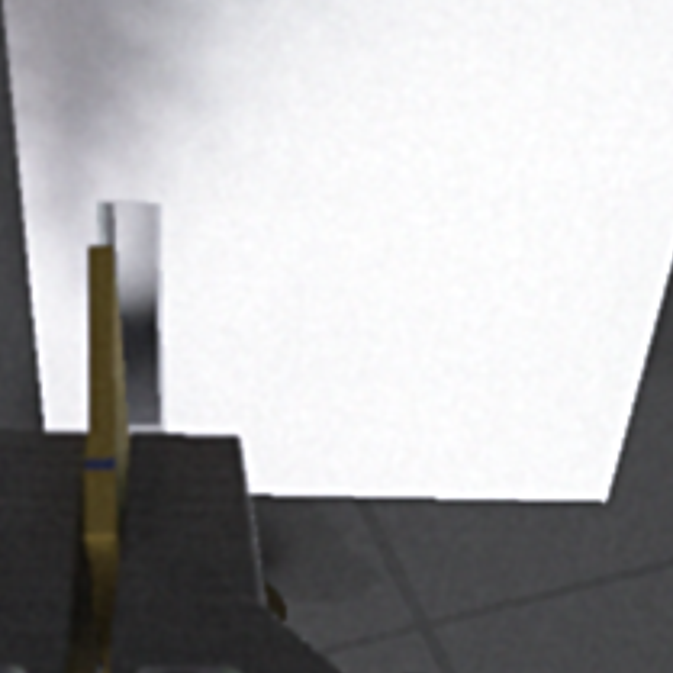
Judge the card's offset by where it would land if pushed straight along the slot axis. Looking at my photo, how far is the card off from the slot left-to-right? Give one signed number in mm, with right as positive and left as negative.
-1.9 mm
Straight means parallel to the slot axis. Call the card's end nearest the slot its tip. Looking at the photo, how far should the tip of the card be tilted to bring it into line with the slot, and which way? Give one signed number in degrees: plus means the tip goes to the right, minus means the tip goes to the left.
3°
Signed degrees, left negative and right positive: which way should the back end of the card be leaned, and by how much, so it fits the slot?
-3°
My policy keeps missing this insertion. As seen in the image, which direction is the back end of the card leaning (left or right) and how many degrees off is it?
Right, 3 degrees
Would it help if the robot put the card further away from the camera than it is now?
Yes
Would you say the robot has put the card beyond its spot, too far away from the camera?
No
